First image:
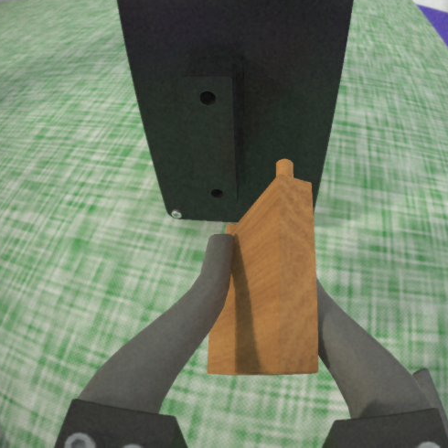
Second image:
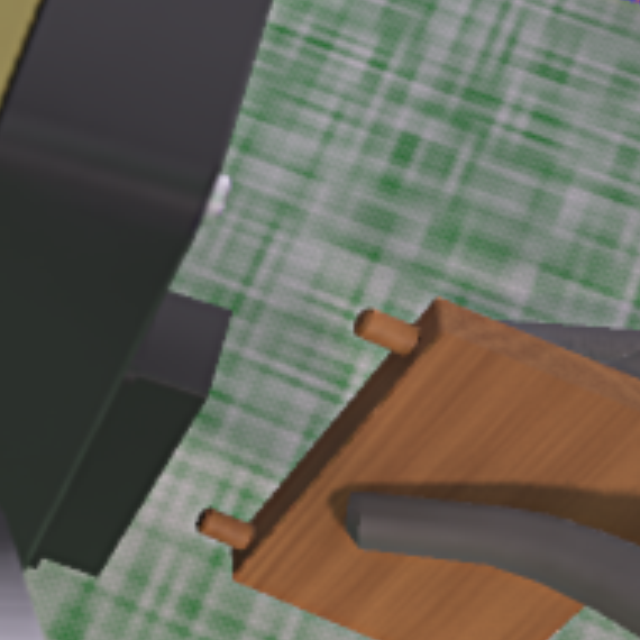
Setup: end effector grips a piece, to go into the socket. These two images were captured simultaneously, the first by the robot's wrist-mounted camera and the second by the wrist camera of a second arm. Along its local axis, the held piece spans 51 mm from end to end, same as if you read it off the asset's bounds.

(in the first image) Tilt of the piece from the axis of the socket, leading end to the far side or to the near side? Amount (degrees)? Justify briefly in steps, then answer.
If it were straight, the piece would be seen about 49° from end-on
It's seen about 60° from end-on
Its back end leans 60 - 49 = 11° to the far side, so its leading end points to the near side
So: 11 deg to the near side
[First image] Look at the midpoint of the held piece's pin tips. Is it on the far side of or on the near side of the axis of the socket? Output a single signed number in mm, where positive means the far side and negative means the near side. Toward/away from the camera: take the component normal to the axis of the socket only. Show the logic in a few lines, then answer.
The first image: leading end at [254, 198], socket at [212, 151]
The second image: leading end at [275, 425], socket at [158, 456]
Let g be the gap along the axis, d the offset away from the first image's camera, and s the offset to the right in the first image
s ≈ 15.2 mm
In the first image it looks 11.0 mm out along the axis: 0.67 g + 0.74 d - 0.08 s = 11.0
In the second image it looks 13.4 mm out along the axis: 0.99 g - 0.08 d - 0.07 s = 13.4
Solving: g = 14.9 mm, d = 3.1 mm
So: 3.1
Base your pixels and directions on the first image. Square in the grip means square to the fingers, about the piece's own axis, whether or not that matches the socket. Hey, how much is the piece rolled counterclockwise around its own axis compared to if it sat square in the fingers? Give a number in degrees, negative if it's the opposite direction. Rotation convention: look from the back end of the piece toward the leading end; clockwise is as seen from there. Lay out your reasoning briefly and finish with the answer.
Across its leading end, its midline runs from [248, 197] to [260, 200]
Square in the fingers, that would run from [247, 198] to [261, 198]
So it's rolled about 22° clockwise
So: -22
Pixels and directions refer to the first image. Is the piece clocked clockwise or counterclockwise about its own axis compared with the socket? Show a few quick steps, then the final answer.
Across its leading end, its midline runs from [248, 197] to [260, 200]
Matched to the socket, that would run from [247, 198] to [261, 198]
So it's rolled about 22° clockwise
So: clockwise
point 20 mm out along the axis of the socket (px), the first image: [202, 197]
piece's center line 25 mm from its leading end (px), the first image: [251, 278]
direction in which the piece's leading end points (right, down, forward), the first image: [0.02, -0.88, 0.48]
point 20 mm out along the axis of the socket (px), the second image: [304, 504]
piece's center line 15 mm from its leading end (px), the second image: [373, 465]
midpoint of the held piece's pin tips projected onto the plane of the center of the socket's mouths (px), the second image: [172, 392]
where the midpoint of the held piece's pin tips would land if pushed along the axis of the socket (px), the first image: [257, 165]
